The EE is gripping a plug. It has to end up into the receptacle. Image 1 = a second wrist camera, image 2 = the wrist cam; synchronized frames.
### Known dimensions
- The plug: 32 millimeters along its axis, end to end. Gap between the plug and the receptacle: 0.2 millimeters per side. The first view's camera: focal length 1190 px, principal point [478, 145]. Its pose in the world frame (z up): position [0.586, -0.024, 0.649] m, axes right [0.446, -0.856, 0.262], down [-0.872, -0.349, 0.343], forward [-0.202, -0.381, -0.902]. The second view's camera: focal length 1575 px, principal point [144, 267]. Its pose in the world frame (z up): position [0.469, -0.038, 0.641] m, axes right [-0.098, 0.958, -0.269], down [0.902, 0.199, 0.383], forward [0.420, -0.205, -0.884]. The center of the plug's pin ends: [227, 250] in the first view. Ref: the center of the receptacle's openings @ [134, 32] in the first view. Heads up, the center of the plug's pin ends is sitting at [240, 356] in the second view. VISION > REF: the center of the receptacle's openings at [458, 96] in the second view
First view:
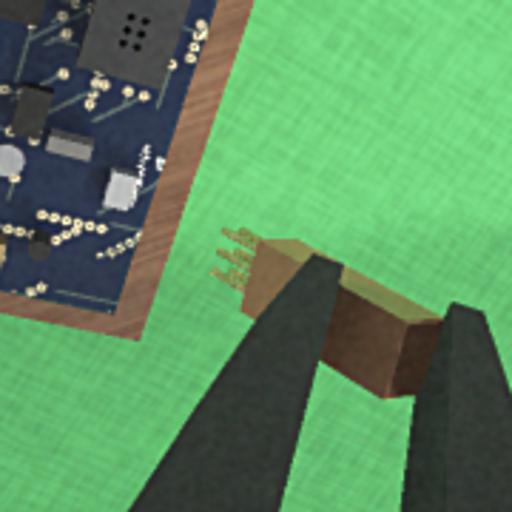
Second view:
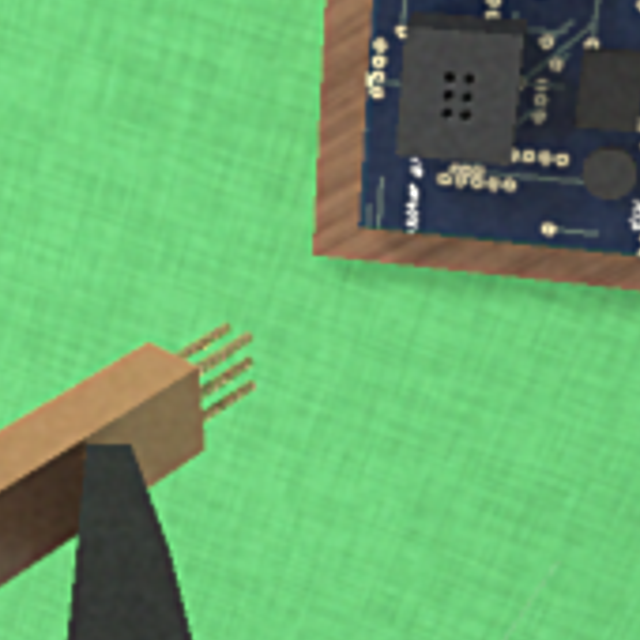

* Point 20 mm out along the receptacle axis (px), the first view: [134, 63]
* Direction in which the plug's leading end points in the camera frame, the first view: [-0.73, -0.29, 0.62]
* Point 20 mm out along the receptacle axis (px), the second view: [443, 143]
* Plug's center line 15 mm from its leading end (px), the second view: [116, 434]
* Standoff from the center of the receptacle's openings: 85.4 mm
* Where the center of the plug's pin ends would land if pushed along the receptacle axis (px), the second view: [374, 85]
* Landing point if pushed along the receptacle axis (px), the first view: [194, 53]
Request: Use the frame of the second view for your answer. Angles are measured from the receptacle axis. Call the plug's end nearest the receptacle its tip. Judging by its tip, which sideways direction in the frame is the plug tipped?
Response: Right
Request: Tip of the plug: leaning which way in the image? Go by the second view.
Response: Right
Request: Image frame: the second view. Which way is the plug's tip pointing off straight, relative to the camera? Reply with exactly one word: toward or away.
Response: toward
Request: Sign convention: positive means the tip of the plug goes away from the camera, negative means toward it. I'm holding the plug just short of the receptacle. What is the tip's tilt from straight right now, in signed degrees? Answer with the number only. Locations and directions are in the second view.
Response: -18.9
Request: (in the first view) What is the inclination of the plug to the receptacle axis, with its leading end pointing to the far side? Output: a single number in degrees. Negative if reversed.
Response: -3.5
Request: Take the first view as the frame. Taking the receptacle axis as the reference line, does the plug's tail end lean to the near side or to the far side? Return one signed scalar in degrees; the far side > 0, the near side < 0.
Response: 3.5
